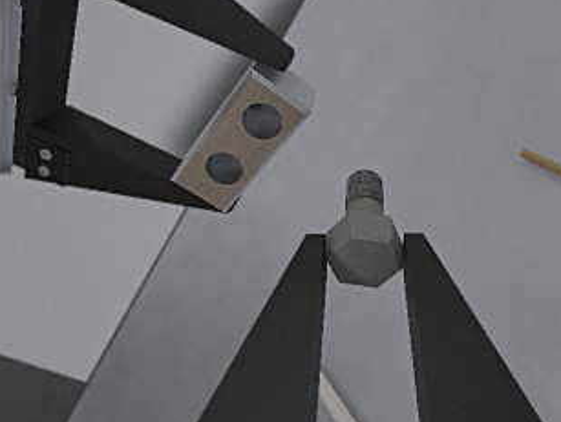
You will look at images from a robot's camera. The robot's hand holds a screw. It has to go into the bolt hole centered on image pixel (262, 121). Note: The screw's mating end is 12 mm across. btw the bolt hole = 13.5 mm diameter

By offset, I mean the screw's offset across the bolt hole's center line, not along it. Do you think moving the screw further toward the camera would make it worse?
No

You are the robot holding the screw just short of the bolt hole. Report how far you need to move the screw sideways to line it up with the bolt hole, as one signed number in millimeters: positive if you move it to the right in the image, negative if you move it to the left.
-36.5 mm
